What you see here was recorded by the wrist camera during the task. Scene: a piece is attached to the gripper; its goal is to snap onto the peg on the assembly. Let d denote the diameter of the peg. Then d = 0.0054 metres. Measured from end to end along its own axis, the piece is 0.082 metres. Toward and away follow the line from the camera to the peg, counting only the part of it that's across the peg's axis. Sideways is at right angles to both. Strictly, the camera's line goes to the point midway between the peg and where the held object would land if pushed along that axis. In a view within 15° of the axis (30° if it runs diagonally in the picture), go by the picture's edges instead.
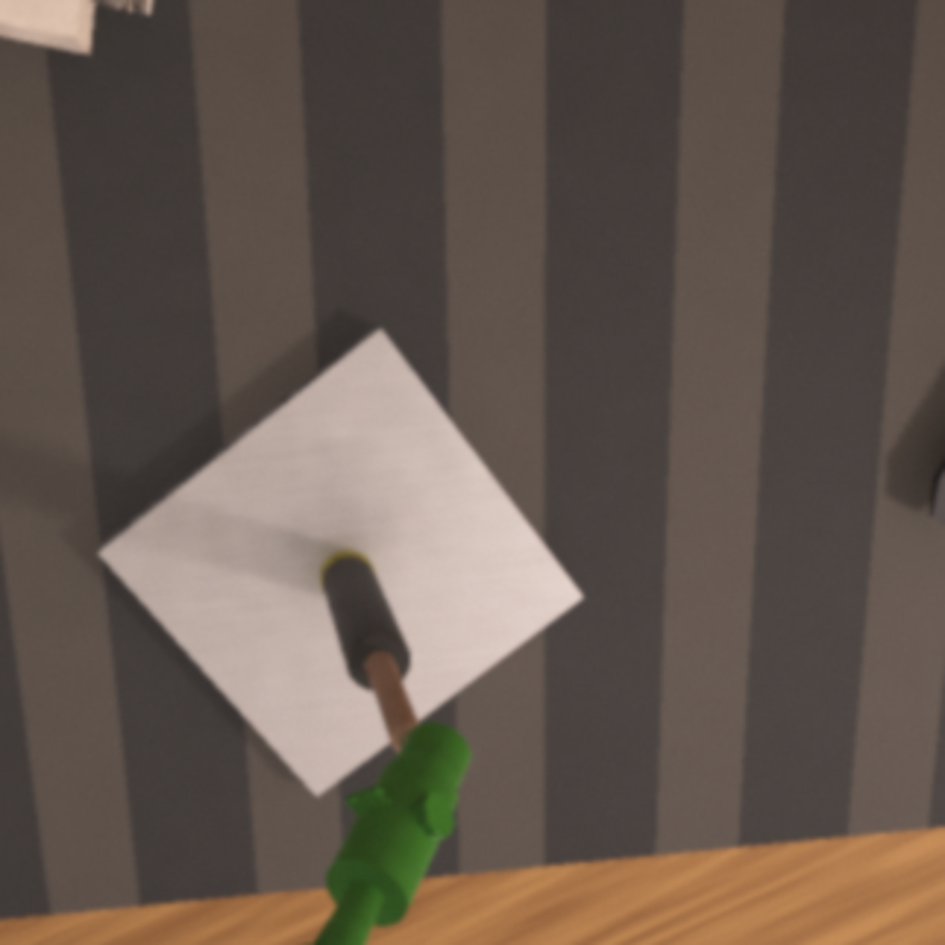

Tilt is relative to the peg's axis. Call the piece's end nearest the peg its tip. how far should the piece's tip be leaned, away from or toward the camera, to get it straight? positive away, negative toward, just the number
+4°
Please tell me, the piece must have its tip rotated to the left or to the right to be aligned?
To the left.
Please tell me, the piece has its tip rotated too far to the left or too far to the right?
Too far to the right.
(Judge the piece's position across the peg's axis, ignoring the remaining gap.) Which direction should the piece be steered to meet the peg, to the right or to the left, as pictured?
It should be steered to the left.
